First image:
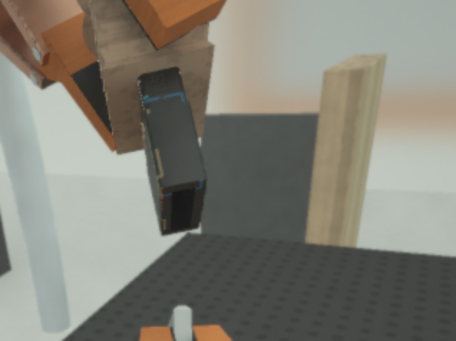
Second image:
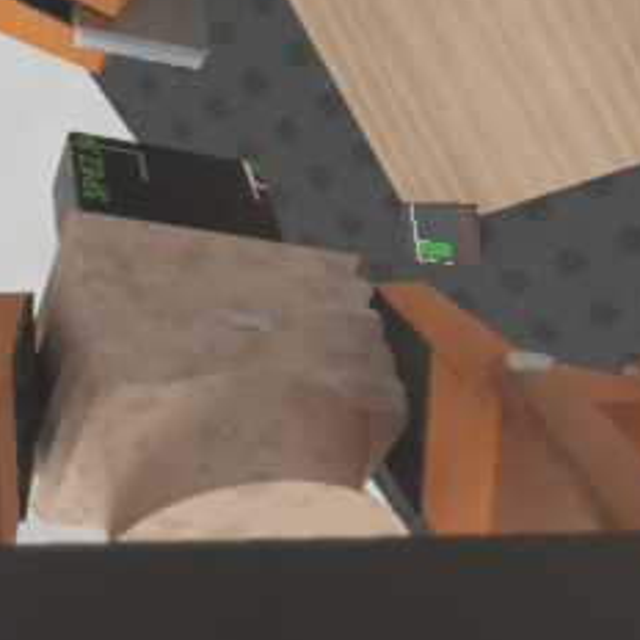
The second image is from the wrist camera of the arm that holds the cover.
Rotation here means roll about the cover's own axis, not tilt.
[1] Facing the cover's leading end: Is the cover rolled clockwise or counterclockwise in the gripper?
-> counterclockwise
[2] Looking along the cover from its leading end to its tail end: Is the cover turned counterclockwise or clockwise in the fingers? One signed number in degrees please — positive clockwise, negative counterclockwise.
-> -17
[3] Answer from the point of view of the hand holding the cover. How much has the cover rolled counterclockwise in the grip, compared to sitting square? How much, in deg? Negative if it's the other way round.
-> -17
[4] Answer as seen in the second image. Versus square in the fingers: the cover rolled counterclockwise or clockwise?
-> clockwise
